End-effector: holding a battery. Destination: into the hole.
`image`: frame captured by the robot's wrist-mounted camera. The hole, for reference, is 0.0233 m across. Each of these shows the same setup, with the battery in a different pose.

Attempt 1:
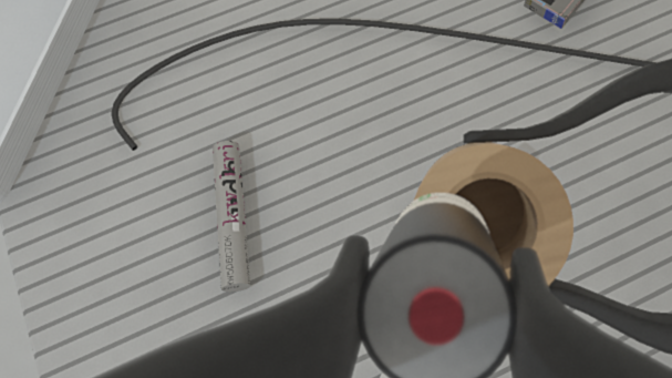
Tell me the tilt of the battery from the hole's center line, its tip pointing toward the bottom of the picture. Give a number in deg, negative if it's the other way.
0
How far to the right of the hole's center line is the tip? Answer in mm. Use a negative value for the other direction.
-12.3
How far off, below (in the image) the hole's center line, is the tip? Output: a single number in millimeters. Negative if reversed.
0.7
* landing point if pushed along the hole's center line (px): (441, 228)
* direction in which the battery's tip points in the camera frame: [0.09, 0.03, 1.00]
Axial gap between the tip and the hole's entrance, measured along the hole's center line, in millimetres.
Unclear when looking along the axis: about 11 to 32 mm. A look from the side would help.

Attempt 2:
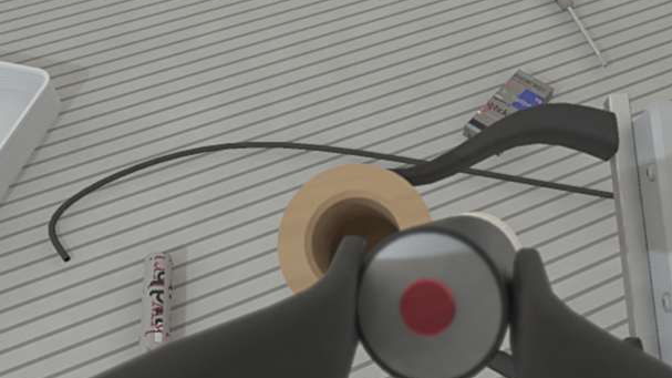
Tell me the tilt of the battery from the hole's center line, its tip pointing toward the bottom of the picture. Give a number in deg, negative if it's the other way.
-10
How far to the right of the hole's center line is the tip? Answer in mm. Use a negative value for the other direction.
28.6
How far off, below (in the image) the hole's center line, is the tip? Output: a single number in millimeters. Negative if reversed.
6.8
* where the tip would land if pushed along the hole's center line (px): (470, 268)
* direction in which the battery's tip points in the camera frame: [0.21, 0.10, 0.97]
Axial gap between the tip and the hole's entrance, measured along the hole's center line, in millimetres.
Unclear when looking along the axis: about 13 to 33 mm. A look from the side would help.

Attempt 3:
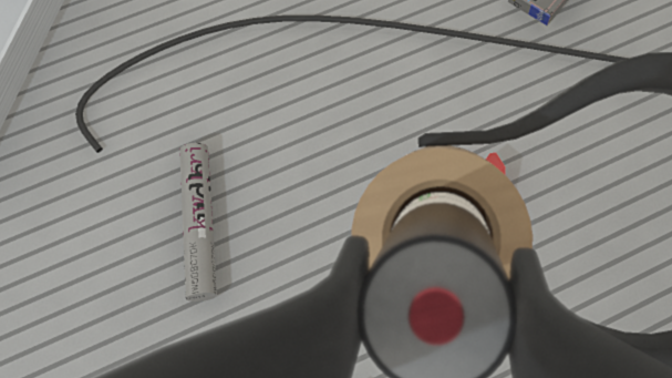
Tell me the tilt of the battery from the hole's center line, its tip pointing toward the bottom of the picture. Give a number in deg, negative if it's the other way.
0
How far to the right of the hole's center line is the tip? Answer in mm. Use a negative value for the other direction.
-0.1
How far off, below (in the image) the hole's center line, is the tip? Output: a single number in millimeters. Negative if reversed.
0.1
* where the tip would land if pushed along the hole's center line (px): (440, 239)
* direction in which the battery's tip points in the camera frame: [0.09, 0.03, 1.00]
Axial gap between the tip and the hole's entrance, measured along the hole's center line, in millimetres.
Unclear when looking along the axis: about 0 to 9 mm. A look from the side would help.

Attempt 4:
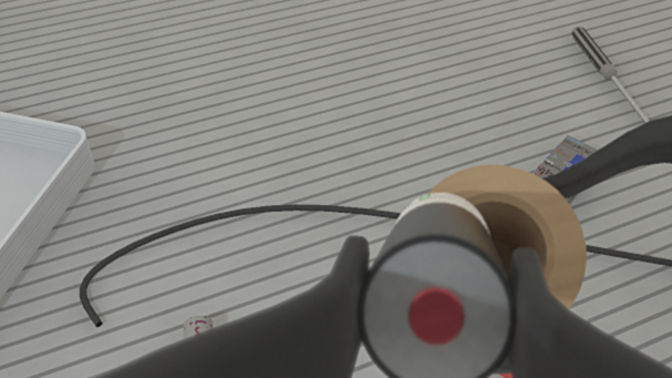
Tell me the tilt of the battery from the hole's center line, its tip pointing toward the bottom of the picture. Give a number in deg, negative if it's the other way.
-22
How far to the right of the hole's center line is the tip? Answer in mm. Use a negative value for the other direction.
-12.4
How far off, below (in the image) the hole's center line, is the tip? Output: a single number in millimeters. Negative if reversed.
-1.0
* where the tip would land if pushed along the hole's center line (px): (440, 245)
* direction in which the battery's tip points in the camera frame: [0.09, 0.03, 1.00]
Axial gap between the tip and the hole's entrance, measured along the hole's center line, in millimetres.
Unclear when looking along the axis: about 0 to 14 mm. A look from the side would help.

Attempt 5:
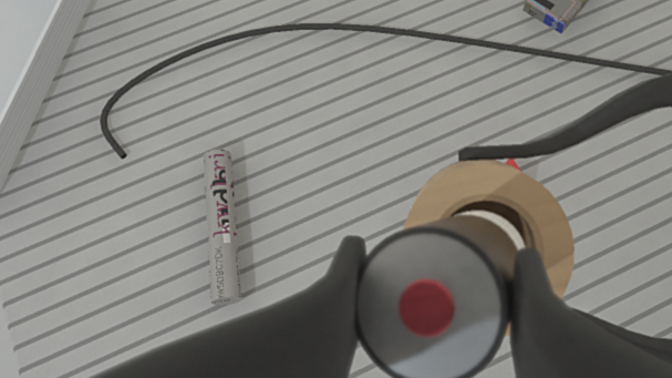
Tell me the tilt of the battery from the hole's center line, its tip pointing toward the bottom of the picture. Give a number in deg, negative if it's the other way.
4
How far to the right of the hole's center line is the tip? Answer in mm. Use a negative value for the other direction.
-2.4
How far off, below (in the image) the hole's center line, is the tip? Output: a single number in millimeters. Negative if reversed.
0.1
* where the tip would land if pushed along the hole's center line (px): (476, 251)
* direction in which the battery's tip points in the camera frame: [0.22, 0.10, 0.97]
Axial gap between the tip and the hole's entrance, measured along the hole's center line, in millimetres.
Unclear when looking along the axis: about 1 to 20 mm. A look from the side would help.

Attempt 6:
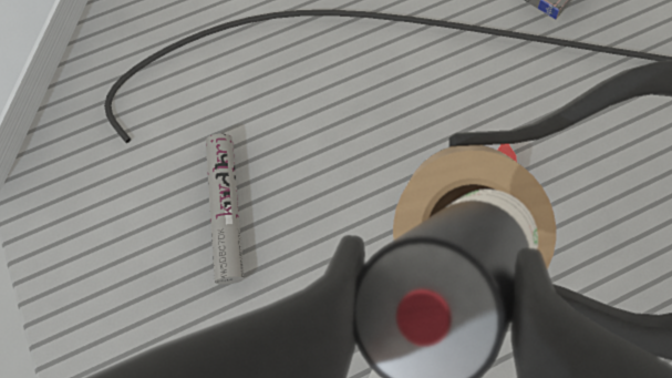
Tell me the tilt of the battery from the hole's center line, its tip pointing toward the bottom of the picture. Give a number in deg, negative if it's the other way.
0
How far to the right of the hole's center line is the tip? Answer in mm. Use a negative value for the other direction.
2.6
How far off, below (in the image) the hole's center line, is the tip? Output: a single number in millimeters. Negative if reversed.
-2.1
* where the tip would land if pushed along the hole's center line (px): (484, 223)
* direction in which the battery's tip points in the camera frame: [0.26, 0.01, 0.97]
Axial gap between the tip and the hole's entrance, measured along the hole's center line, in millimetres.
Unclear when looking along the axis: about 12 to 32 mm. A look from the side would help.

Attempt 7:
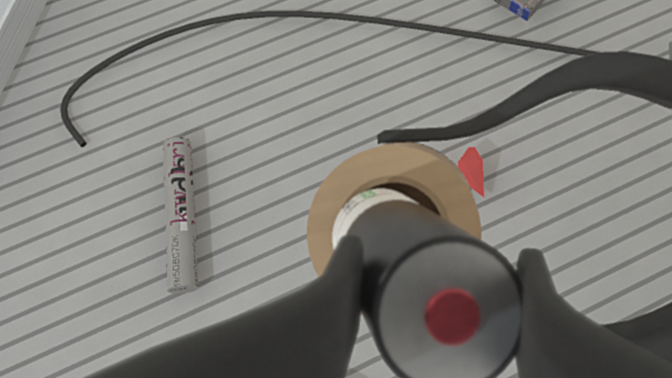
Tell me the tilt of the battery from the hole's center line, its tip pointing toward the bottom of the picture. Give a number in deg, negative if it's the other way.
0
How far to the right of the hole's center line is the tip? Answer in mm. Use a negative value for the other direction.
-2.5
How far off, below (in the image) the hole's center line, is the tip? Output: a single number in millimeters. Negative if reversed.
-0.3
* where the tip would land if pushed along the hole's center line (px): (382, 232)
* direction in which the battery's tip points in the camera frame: [-0.13, 0.01, 0.99]
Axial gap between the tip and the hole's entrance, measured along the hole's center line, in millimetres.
Unclear when looking along the axis: about 0 to 16 mm. A look from the side would help.

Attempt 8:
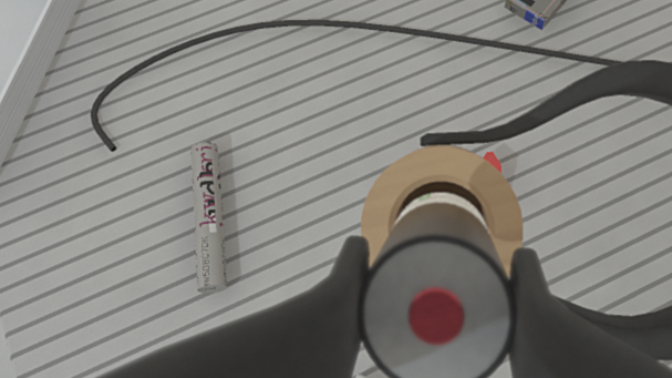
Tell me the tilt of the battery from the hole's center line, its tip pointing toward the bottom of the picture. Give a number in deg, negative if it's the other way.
0
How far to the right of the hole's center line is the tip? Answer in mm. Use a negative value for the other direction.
0.0
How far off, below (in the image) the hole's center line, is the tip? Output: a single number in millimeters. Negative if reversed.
0.0
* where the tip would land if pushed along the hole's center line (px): (441, 228)
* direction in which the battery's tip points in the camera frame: [0.09, 0.03, 1.00]
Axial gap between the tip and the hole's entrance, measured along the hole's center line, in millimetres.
Unclear when looking along the axis: about 10 to 31 mm. A look from the side would help.
